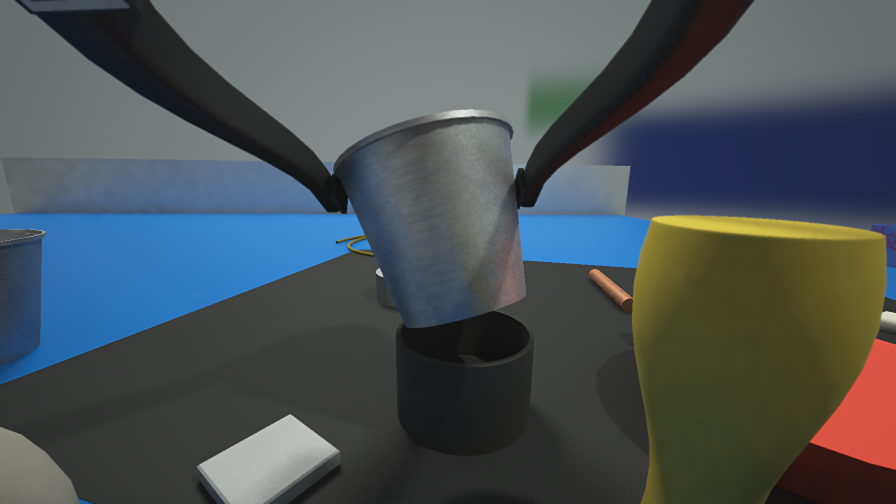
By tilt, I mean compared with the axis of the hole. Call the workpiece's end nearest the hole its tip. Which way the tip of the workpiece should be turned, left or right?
It should be turned to the left.
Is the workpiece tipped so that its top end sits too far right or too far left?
left
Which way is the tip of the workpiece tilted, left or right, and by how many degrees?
Right, 16 degrees
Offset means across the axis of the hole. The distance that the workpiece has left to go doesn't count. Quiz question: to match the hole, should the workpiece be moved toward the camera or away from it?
Away from it
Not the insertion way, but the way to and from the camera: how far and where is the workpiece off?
2.8 mm too close to the camera
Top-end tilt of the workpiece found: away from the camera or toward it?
The top end is tilted 14° away from the camera.
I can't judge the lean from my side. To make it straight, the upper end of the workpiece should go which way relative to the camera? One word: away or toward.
toward
